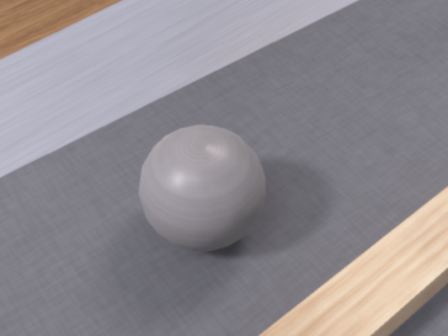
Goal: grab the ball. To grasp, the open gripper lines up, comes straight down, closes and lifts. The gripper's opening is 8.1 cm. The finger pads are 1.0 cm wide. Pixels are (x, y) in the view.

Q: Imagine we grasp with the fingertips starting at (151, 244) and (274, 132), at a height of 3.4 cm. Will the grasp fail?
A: No
